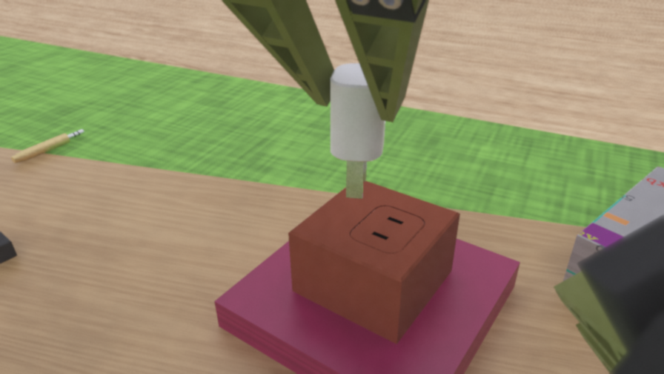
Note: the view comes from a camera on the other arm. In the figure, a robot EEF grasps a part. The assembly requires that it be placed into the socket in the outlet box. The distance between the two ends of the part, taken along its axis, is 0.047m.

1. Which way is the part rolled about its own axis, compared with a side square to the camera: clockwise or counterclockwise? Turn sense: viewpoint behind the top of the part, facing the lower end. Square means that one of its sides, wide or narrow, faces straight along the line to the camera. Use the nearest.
clockwise
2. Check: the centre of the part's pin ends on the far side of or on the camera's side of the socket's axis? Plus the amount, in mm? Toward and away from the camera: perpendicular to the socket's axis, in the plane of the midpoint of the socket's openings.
camera's side, 3.7 mm
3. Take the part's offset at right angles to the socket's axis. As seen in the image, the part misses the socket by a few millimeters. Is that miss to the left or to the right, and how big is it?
To the left, 13.3 mm
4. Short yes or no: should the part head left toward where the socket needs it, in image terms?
No
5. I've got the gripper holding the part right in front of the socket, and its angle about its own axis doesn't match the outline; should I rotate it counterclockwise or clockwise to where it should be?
Rotate it 26° clockwise.
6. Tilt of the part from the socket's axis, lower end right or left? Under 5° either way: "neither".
neither
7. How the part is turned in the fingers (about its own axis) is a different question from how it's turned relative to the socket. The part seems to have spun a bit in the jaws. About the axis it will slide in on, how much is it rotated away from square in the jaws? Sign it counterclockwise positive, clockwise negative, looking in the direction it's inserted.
22°
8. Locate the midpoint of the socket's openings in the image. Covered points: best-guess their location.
(387,227)
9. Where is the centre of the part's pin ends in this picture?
(356,188)
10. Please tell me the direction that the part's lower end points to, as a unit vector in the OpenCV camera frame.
[0.00, 0.85, 0.53]
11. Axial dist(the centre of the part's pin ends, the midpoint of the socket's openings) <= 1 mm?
no
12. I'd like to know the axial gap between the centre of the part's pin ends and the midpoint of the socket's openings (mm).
21.0 mm
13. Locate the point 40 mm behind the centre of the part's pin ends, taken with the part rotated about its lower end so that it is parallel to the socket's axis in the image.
(357,92)
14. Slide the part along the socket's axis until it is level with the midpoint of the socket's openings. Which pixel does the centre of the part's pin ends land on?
(355,231)
